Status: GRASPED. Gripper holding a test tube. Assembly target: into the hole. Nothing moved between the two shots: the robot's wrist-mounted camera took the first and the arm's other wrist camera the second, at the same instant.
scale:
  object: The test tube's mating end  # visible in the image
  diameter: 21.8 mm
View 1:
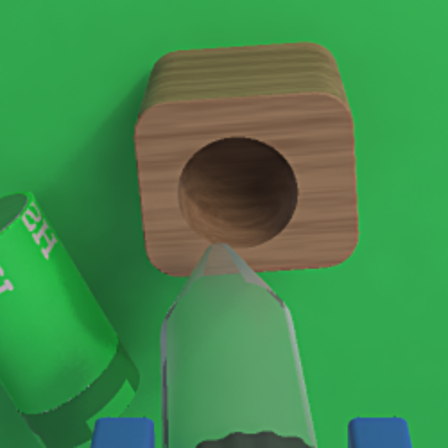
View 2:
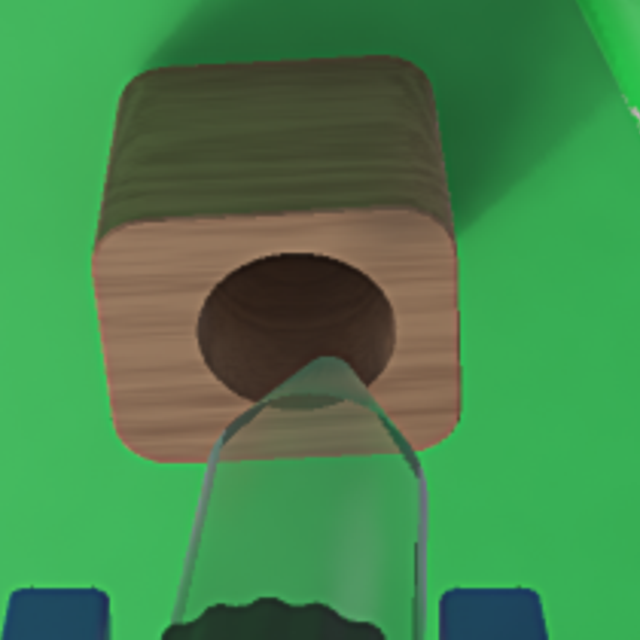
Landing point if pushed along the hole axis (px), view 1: [220, 219]
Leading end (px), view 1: [218, 254]
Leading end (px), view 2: [329, 378]
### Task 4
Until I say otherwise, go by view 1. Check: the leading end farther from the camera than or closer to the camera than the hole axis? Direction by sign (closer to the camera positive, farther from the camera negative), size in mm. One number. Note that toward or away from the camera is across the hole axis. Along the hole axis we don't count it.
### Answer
-5.6
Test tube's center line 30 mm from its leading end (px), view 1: [232, 384]
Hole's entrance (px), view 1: [237, 193]
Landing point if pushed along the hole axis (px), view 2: [326, 296]
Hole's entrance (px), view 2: [296, 333]
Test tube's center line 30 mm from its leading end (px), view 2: [306, 567]
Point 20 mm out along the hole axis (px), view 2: [298, 463]
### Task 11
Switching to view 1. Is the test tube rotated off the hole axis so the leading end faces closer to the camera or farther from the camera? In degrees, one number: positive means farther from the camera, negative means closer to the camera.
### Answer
-10
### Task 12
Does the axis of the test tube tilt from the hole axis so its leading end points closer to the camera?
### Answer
Yes
